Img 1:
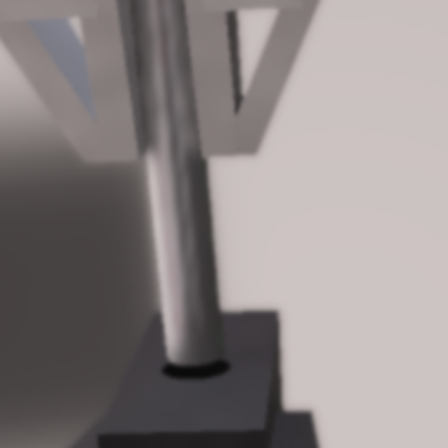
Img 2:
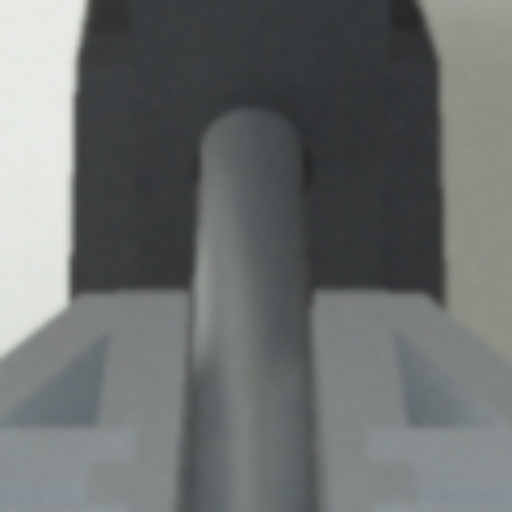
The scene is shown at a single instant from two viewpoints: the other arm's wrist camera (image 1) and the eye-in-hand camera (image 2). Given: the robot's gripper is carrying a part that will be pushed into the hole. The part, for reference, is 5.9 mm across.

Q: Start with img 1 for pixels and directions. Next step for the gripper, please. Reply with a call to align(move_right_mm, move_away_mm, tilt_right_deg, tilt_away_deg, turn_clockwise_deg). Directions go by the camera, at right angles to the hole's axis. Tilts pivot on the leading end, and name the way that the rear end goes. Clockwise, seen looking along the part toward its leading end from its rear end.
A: align(-0.1, -1.9, 2, 2, 0)
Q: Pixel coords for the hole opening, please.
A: (196, 368)
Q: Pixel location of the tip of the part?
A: (196, 357)
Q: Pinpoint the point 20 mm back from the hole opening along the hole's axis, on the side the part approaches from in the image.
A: (182, 172)
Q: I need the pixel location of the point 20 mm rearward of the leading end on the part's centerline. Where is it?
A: (178, 166)
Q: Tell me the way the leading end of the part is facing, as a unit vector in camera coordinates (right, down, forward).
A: [0.04, 0.92, 0.38]
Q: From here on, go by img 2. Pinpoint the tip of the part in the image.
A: (252, 148)
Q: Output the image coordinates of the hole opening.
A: (253, 172)
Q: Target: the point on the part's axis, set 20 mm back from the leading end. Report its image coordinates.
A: (252, 359)
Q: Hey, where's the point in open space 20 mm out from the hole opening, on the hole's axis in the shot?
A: (262, 372)
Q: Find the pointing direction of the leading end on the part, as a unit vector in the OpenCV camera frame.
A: [0.00, -0.53, 0.85]
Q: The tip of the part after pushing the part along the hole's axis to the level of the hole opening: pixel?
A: (251, 144)
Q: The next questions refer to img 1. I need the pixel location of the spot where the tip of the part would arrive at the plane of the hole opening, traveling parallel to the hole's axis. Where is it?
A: (197, 361)
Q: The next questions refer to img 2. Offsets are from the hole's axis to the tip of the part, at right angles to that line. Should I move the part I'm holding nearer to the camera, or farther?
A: I should move it farther.
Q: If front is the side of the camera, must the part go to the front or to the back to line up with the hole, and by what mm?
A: To the back, 1.9 mm.
